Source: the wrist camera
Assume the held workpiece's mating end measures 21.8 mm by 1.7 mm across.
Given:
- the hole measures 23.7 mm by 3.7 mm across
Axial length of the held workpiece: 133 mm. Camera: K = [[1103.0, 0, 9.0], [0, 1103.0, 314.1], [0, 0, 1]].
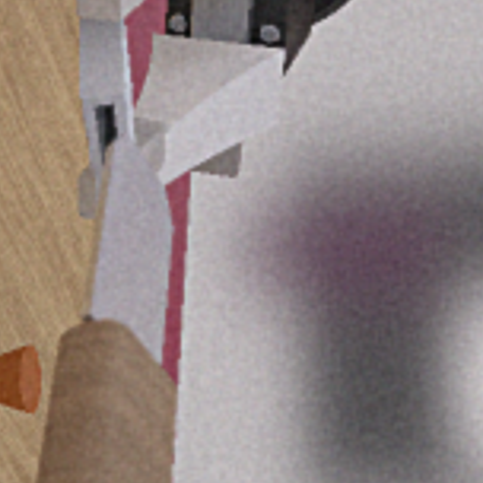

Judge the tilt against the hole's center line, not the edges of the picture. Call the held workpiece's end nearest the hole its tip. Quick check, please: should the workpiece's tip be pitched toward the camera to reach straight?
Yes
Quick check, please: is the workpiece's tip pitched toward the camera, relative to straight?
No
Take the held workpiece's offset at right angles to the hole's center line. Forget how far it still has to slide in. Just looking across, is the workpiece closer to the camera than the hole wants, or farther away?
closer
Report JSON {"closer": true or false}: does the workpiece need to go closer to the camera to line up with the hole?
{"closer": false}
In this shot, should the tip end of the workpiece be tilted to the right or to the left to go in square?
It should be tilted to the left.
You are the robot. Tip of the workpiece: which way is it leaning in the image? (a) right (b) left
a
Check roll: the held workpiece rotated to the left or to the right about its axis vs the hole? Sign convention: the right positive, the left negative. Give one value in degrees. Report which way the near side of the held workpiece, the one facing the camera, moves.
-24
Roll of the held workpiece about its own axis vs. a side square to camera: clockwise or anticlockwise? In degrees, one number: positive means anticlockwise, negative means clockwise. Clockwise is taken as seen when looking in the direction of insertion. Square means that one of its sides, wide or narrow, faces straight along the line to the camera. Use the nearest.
34
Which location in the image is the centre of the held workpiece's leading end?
x=143, y=160
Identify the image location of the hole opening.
x=110, y=152
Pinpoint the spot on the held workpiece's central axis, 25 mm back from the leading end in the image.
x=132, y=256
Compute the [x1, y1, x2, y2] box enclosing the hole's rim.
[93, 103, 125, 197]
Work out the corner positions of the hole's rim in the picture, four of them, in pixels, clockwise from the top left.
x=93, y=106, x=113, y=103, x=125, y=195, x=107, y=197
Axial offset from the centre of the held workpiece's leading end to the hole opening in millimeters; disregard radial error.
5.7 mm
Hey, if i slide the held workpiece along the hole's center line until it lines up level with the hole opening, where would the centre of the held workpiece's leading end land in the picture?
x=142, y=139
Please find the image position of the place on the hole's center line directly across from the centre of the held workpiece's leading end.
x=111, y=173
